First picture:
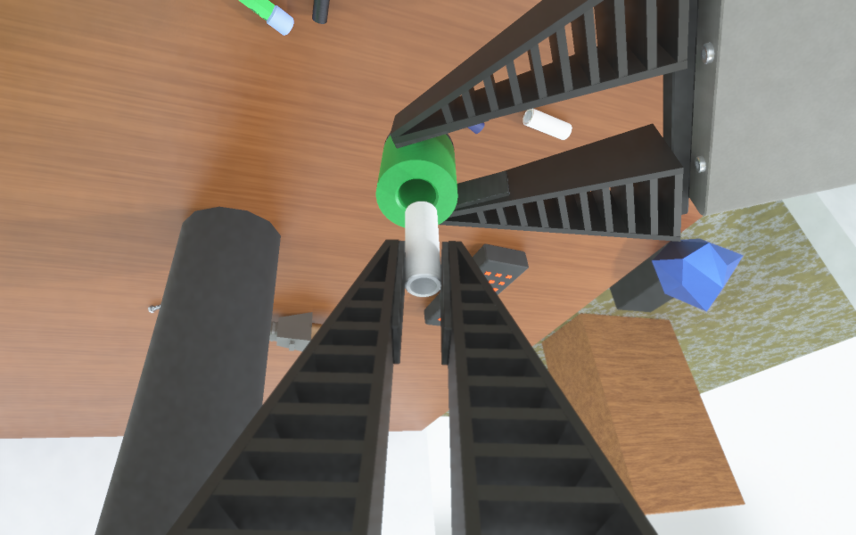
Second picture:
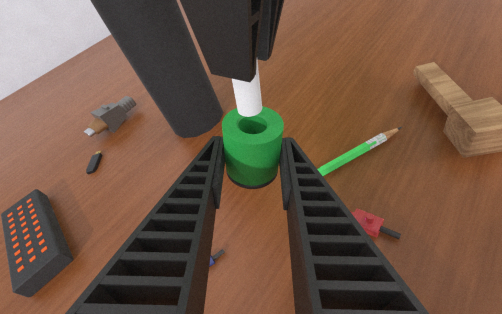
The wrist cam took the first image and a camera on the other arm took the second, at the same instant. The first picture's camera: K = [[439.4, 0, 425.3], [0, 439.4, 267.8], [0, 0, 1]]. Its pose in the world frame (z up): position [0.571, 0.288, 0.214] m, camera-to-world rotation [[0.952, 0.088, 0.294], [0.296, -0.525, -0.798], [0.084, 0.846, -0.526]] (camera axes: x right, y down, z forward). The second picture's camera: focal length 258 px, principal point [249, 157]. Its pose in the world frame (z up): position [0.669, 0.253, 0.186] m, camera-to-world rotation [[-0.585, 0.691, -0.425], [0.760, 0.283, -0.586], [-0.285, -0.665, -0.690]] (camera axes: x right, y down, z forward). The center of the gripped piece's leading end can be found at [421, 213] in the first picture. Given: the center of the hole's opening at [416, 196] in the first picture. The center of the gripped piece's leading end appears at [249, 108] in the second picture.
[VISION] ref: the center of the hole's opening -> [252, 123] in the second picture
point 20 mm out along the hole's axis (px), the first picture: [415, 233]
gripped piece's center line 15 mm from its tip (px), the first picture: [422, 247]
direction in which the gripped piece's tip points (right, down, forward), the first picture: [-0.03, -0.75, 0.66]
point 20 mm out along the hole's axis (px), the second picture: [253, 82]
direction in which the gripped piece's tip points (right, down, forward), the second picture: [0.12, 0.69, 0.72]
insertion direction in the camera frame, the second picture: [-0.01, 0.69, 0.73]
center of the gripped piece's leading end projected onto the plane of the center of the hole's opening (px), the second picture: [249, 124]
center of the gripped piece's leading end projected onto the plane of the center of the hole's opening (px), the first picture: [421, 199]
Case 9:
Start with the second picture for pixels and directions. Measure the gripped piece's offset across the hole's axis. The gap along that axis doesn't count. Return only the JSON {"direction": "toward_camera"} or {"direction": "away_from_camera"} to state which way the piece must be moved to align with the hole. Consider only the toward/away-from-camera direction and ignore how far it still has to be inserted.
{"direction": "away_from_camera"}
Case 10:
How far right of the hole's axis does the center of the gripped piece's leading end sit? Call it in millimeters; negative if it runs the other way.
-1
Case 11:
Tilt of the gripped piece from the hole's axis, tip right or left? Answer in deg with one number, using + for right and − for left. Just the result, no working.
7
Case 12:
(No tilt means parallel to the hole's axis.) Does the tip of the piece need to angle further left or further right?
Further left
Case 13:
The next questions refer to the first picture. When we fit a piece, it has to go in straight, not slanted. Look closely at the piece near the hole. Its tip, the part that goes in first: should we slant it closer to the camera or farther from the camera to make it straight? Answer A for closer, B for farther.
B
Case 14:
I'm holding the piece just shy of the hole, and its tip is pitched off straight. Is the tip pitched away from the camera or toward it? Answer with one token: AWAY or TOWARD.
TOWARD
